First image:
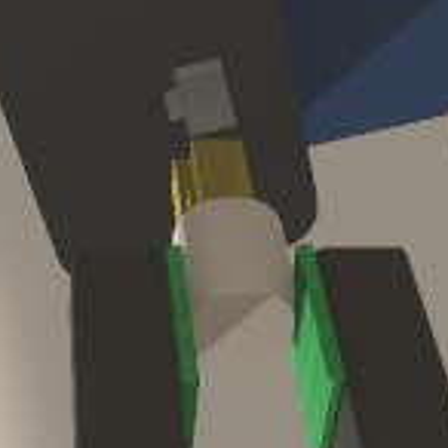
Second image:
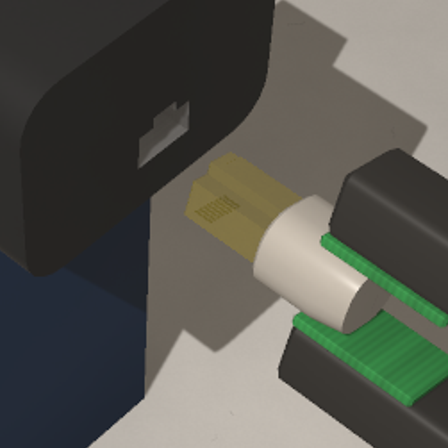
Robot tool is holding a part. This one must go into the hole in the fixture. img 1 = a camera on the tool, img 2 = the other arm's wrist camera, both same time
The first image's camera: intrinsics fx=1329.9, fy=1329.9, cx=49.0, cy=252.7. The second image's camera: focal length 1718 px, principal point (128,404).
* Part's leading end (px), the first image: (213,173)
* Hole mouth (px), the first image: (204,97)
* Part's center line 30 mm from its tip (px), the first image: (239,324)
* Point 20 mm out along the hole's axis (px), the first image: (219,183)
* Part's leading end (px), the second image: (211,184)
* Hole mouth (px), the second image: (164,134)
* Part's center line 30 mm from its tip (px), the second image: (362,288)
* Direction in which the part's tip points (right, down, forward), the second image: [-0.73, -0.57, 0.38]
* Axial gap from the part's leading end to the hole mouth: 1.3 cm
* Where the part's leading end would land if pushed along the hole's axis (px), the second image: (149,142)
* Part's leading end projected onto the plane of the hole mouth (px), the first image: (203,118)
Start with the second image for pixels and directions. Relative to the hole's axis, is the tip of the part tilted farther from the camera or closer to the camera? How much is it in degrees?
0 deg
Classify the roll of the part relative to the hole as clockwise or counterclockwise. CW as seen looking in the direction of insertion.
Clockwise
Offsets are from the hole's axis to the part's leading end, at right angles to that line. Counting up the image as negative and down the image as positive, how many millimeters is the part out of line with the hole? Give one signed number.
+2 mm
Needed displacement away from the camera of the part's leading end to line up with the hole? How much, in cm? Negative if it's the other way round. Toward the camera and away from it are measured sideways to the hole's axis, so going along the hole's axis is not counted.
0.3
